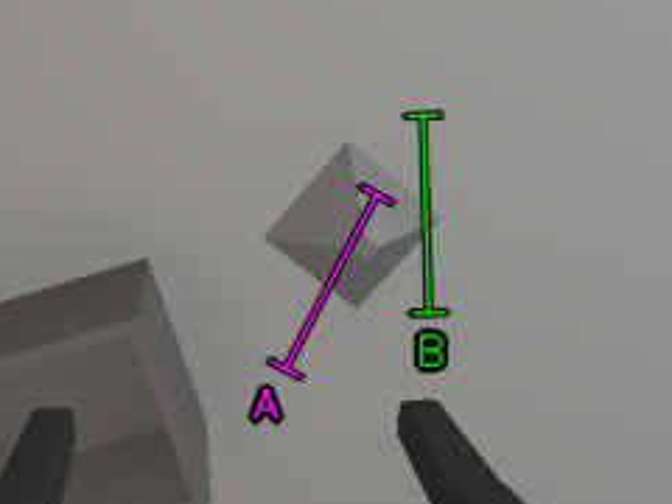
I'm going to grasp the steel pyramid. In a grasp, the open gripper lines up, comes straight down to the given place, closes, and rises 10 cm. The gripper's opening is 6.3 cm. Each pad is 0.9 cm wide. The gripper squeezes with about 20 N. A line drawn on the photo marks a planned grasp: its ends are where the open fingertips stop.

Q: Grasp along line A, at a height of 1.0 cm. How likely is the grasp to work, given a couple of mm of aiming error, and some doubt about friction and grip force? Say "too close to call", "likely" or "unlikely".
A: unlikely
